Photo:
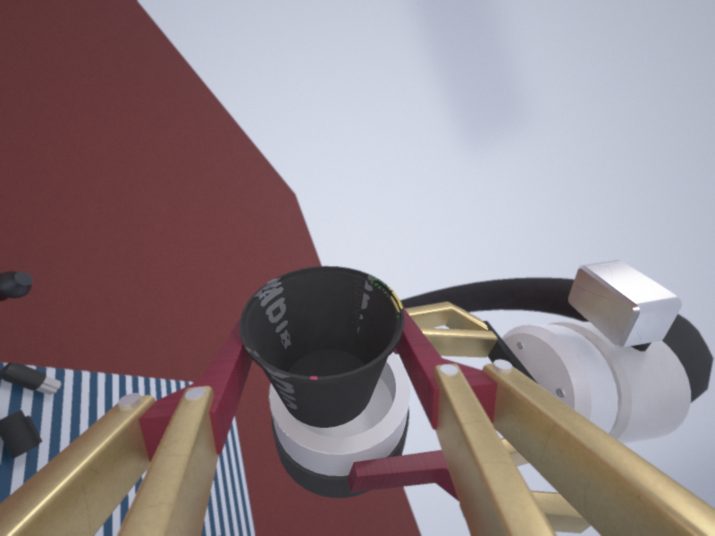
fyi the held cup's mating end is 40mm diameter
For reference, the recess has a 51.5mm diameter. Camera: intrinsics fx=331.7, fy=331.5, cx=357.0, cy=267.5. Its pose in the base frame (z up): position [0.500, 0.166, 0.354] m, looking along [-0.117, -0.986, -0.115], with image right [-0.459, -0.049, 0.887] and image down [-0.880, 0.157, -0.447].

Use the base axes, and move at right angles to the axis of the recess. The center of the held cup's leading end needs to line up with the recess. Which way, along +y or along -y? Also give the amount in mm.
5.0 mm -y
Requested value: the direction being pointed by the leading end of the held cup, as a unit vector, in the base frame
[-0.78, -0.43, -0.45]
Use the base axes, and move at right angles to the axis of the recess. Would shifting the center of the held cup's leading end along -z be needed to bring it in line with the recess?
no
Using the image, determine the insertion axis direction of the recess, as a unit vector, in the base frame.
[-0.78, -0.43, -0.45]
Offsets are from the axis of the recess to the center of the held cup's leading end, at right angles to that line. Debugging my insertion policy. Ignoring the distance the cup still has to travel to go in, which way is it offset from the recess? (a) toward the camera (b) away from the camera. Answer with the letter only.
a
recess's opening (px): (340, 382)
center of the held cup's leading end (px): (327, 384)
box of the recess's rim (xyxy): [284, 341, 395, 437]
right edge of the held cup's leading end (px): (372, 380)
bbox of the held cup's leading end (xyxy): [281, 349, 372, 427]
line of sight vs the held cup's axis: 36°
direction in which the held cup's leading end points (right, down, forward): [-0.01, 0.82, 0.57]
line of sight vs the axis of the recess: 36°
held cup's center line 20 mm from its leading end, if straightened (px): (326, 353)
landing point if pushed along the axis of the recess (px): (328, 392)
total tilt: 0°
